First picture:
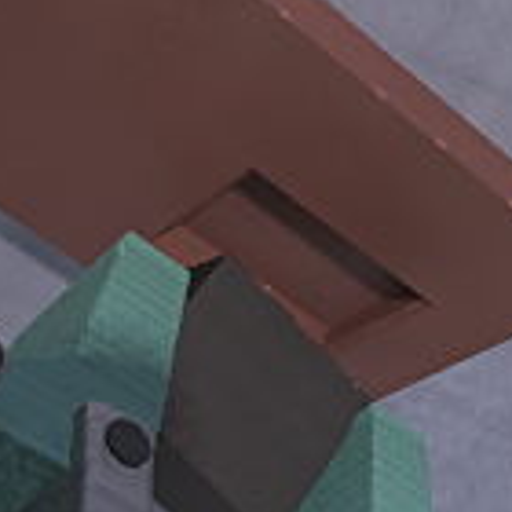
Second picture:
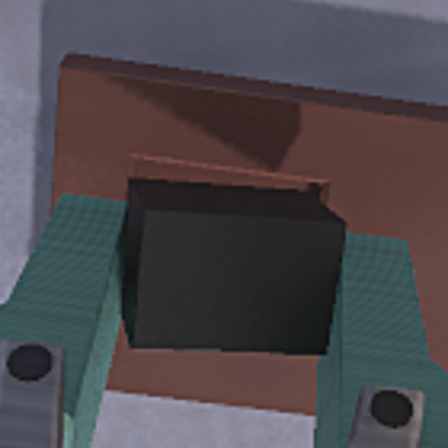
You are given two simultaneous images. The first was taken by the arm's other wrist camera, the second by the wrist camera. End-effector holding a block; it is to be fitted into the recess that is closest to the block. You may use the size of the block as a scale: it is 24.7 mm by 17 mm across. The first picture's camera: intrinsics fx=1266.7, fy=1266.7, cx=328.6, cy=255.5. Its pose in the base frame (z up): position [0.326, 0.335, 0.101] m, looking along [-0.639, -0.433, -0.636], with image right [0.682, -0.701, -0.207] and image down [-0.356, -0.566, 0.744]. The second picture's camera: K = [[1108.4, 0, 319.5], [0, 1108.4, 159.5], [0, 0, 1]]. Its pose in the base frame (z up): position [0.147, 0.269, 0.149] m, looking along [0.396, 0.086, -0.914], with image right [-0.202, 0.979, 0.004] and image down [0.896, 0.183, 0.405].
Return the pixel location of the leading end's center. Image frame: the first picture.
(265, 337)

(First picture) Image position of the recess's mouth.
(288, 273)

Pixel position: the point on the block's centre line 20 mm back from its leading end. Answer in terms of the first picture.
(166, 466)

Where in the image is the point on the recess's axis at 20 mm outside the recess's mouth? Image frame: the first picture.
(248, 408)

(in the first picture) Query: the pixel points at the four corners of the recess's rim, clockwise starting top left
(157, 243), (252, 176), (421, 304), (319, 356)

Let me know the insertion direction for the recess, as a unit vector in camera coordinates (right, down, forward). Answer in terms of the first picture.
[0.21, -0.74, 0.64]

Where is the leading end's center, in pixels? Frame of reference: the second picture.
(212, 243)

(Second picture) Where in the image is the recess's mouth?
(221, 233)

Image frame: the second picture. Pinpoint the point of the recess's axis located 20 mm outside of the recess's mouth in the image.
(209, 305)

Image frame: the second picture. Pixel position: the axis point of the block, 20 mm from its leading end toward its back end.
(239, 282)

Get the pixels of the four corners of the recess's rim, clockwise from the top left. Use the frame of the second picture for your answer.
(134, 161), (322, 187), (302, 301), (123, 278)

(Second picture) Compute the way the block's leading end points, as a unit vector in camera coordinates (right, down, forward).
[-0.25, -0.16, 0.95]

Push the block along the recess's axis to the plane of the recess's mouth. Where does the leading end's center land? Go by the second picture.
(217, 217)

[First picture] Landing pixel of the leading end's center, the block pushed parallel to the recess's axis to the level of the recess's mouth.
(281, 285)

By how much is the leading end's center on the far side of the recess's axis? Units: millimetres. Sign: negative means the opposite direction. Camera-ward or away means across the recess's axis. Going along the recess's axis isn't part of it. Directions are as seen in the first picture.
+2.7

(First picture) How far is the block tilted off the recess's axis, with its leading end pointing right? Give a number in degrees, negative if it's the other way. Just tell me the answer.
+18

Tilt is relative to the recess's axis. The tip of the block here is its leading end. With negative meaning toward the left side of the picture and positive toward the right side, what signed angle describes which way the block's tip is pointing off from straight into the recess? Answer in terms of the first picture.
+18°

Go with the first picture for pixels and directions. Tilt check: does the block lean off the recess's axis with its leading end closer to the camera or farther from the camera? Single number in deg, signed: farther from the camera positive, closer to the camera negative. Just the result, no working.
-8

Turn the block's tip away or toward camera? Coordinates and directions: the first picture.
away

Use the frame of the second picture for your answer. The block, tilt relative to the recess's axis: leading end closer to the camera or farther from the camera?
farther
